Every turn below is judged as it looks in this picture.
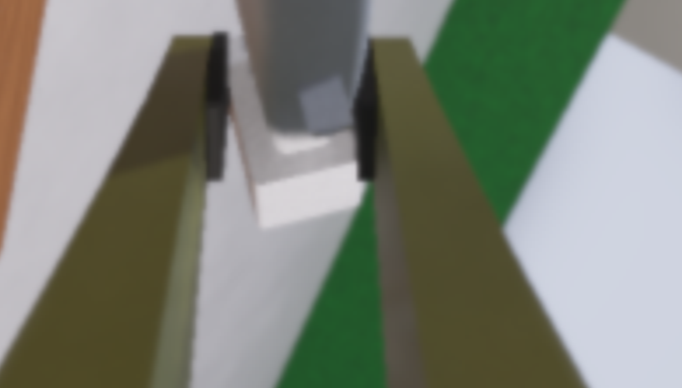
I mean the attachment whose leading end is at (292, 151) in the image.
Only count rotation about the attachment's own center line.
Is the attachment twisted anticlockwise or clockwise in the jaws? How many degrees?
14° anticlockwise

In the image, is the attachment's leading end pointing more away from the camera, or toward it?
Away

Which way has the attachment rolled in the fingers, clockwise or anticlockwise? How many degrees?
14° anticlockwise
